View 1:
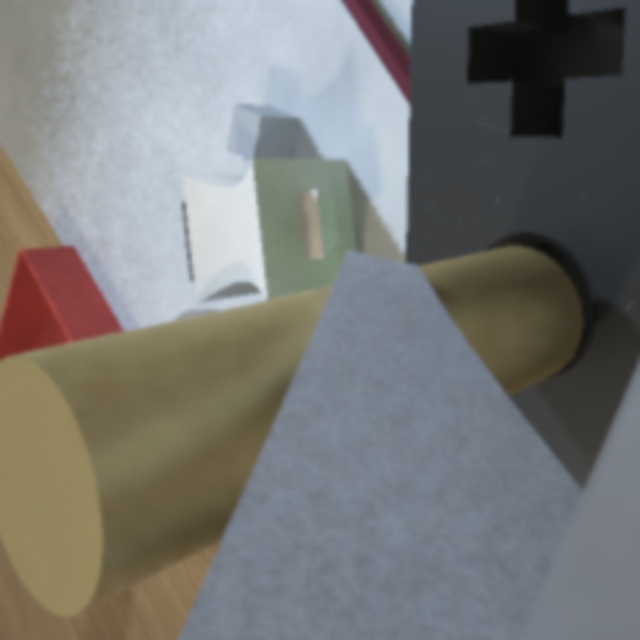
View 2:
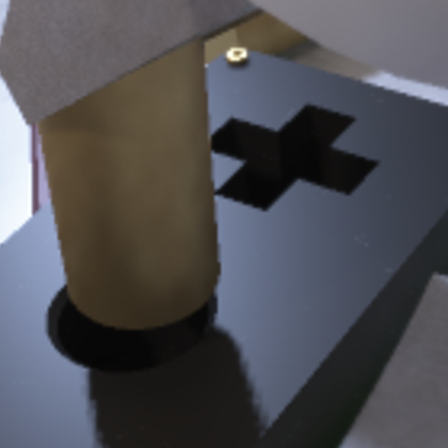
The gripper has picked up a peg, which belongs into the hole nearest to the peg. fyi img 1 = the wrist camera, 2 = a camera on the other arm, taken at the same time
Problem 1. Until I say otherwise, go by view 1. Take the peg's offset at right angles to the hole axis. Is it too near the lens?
Yes
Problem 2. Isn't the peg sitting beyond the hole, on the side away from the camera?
No
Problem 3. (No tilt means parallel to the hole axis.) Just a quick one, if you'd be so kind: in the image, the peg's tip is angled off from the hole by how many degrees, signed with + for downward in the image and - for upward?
-2°
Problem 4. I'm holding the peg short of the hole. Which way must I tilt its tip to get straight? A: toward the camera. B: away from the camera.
A
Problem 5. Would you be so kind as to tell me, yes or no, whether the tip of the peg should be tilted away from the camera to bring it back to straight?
No
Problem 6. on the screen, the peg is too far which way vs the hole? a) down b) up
a
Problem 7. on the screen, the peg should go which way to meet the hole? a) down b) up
b
